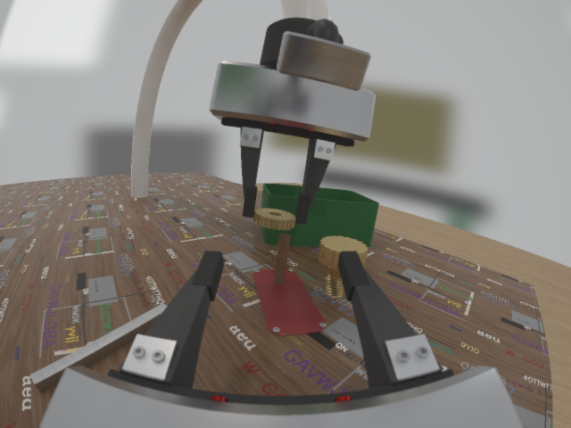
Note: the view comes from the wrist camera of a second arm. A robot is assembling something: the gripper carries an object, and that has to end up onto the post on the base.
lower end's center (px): (273, 222)
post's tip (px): (284, 235)
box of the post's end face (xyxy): [278, 233, 290, 237]
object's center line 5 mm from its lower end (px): (274, 217)
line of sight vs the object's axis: 73 deg
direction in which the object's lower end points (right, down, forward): [-0.16, 0.96, 0.25]
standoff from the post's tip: 12 mm
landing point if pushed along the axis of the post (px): (272, 234)
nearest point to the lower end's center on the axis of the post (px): (285, 223)
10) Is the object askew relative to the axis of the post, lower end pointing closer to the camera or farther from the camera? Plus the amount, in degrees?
0 deg
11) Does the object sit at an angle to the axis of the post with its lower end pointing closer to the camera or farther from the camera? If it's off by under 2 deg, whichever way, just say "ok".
ok
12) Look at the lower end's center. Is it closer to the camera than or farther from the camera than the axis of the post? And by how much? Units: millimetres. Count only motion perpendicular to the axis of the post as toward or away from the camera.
Unclear from this view: probably between 4 mm closer and 8 mm farther. I'd look again from closer, or from another side.
